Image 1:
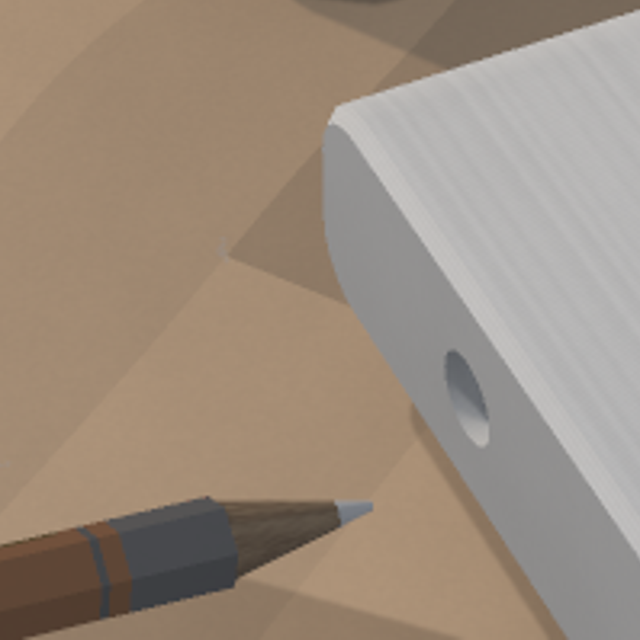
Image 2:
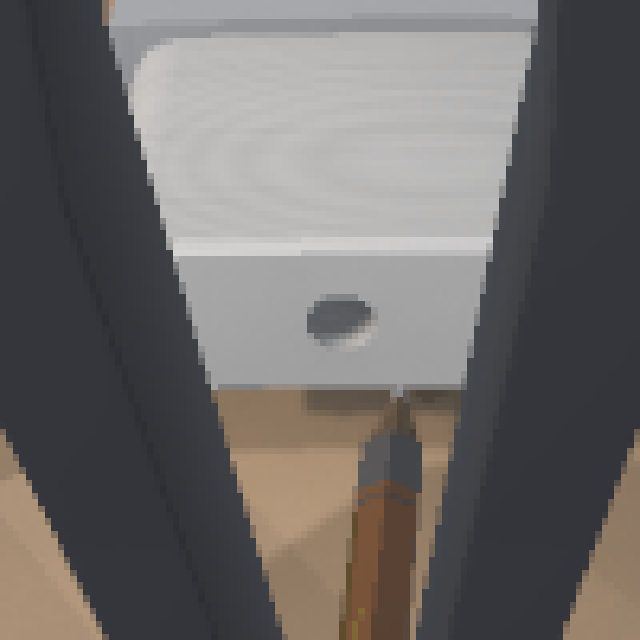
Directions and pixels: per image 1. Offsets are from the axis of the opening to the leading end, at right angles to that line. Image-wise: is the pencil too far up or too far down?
Too far down
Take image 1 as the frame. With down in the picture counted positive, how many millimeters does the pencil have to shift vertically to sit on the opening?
-6 mm
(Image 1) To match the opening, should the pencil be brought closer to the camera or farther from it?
Farther
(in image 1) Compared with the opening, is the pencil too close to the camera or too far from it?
Too close
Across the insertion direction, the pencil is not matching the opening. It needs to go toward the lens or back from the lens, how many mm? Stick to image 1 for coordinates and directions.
Back from the lens, 4 mm.
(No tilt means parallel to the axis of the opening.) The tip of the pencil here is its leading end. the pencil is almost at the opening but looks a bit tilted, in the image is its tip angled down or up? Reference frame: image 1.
its tip is angled down.
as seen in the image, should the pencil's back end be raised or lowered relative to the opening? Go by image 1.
it should be lowered.
